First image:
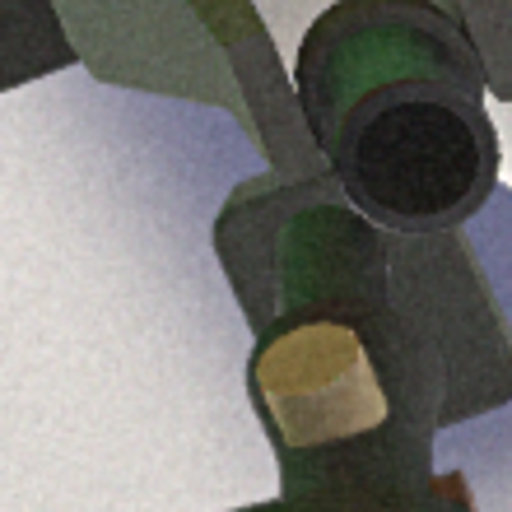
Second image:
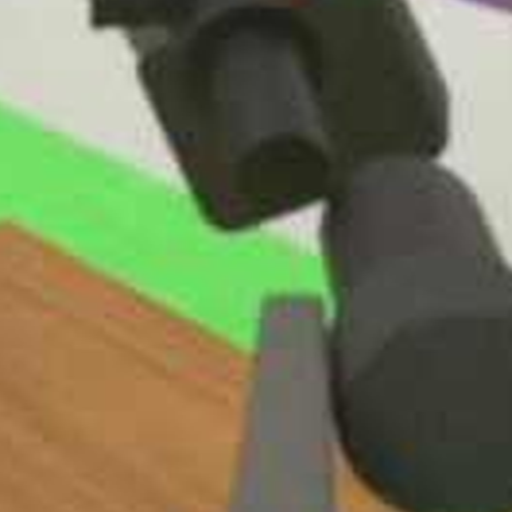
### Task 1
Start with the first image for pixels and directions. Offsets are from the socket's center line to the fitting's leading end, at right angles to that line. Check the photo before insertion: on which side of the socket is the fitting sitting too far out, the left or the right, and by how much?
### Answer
The left, 8.3 mm
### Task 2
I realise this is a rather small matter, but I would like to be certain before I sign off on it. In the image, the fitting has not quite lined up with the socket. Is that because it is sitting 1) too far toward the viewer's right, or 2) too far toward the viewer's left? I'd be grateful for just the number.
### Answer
2
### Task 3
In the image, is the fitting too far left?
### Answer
Yes
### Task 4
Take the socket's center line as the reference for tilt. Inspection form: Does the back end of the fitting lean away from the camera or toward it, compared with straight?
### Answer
The back end leans 11° away from the camera.
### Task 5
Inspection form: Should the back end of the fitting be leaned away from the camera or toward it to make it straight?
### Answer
The back end should be leaned 11° toward the camera.
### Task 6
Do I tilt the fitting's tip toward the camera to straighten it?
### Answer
No.
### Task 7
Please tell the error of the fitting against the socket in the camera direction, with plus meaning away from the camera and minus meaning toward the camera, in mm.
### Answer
+3.6 mm
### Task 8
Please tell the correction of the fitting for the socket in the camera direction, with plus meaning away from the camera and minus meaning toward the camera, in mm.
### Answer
-3.6 mm
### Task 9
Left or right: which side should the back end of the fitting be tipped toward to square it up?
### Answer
Right
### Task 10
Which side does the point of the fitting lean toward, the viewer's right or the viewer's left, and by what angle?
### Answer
The viewer's right, 4°
